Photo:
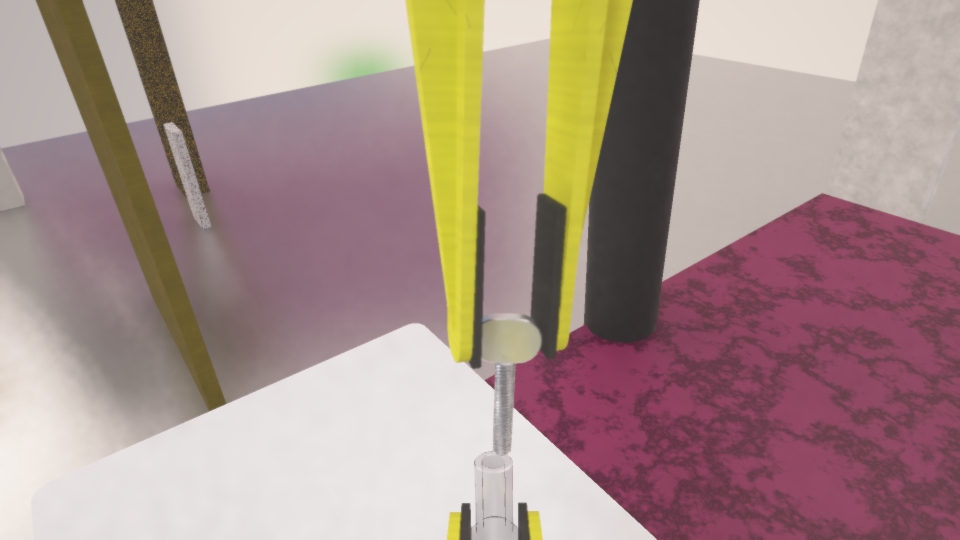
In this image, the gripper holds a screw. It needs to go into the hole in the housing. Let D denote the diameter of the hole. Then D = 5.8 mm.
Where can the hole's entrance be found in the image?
(493, 460)

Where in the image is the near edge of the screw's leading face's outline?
(501, 456)

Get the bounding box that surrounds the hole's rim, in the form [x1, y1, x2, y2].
[481, 454, 504, 467]

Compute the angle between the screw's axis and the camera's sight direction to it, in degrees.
53°

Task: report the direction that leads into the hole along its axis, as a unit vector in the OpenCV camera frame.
[0.02, 0.97, 0.23]

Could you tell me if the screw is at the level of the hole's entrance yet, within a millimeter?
Yes

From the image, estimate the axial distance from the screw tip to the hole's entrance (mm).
0 mm

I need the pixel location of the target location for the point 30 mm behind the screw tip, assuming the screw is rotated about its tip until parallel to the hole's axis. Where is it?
(500, 339)

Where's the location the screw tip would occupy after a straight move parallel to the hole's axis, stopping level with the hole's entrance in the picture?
(501, 451)

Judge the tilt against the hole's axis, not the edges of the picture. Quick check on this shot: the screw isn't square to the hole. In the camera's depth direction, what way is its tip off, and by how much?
Away from the camera, 6°

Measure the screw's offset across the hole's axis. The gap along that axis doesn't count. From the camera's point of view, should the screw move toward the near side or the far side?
Toward the near side.

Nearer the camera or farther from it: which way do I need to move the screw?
Nearer the camera.

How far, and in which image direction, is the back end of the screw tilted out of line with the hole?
3° to the right
